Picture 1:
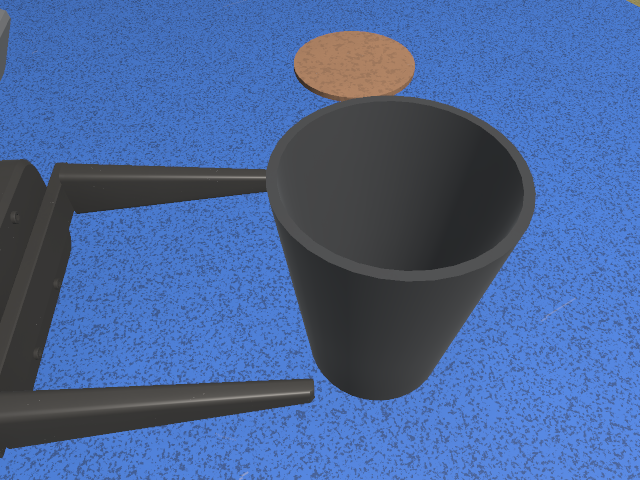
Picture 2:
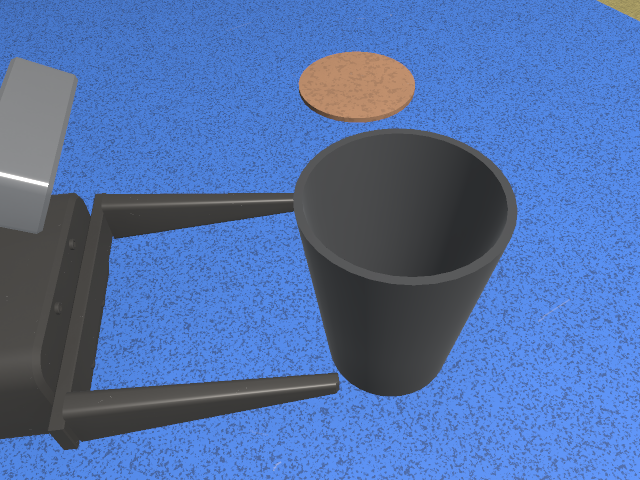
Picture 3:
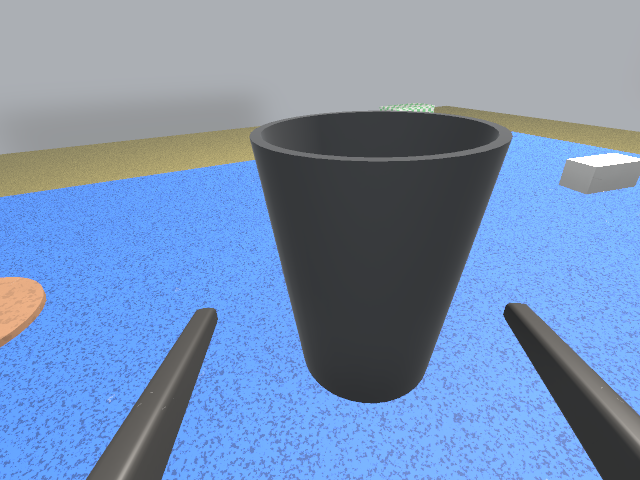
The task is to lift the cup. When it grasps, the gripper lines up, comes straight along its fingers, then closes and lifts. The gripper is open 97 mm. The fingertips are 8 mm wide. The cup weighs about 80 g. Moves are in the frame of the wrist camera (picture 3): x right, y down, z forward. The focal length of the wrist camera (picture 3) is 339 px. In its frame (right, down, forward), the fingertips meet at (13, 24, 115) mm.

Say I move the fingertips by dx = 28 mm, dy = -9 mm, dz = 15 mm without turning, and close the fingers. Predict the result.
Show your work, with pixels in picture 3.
Open fingertips: (300, 283) and (556, 278)
Their height above the table: 49 mm
Way in: a finger hits the cup at (298, 291).
Answer: A finger hits the cup on the way in.
